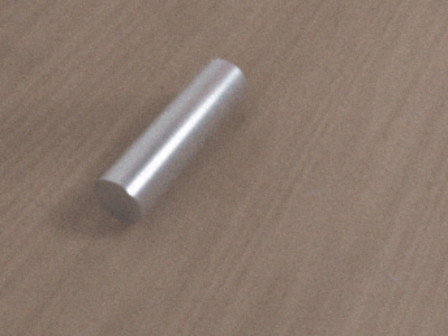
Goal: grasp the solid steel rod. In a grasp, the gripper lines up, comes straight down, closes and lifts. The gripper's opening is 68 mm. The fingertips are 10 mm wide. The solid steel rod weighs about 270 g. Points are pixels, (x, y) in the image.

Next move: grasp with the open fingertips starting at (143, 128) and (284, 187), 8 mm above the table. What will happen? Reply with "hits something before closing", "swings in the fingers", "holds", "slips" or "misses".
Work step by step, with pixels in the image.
Way in: clear.
The fingers overlap it by 15 mm from their tips.
Width at the pads: 22 mm
Once gripped, the pads press on it head-on.
Weight: about 270 g
Center of mass: (175, 136), 0 mm horizontally from the middle of where it's gripped
The pads can hold that.
Answer: holds
